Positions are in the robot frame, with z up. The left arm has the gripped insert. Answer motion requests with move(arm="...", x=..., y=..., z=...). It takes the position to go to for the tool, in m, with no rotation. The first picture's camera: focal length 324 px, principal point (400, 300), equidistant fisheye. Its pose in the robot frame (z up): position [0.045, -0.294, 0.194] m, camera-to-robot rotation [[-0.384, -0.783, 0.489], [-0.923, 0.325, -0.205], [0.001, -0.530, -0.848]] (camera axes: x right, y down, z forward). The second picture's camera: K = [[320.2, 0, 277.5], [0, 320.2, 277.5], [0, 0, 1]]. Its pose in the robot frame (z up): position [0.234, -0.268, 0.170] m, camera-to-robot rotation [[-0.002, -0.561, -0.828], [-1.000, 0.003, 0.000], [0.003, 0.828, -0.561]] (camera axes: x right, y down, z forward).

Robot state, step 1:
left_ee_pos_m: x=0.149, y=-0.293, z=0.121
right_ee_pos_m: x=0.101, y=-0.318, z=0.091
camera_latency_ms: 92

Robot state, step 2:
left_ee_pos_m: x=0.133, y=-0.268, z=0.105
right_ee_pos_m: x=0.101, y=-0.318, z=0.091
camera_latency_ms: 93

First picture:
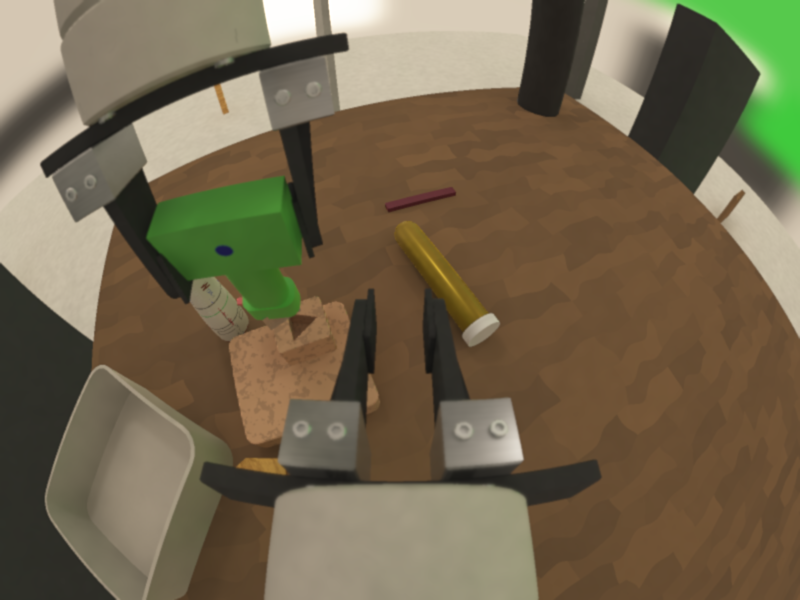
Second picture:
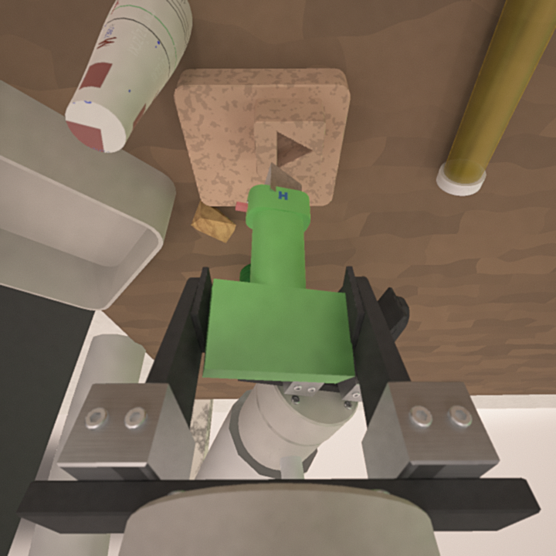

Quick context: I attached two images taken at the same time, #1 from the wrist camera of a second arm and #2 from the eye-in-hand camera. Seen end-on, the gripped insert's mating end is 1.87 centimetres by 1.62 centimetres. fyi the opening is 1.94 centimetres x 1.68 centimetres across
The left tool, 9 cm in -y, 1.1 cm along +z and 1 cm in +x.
move(arm="left", x=0.143, y=-0.358, z=0.116)

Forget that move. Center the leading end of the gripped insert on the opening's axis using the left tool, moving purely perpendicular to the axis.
move(arm="left", x=0.135, y=-0.273, z=0.105)
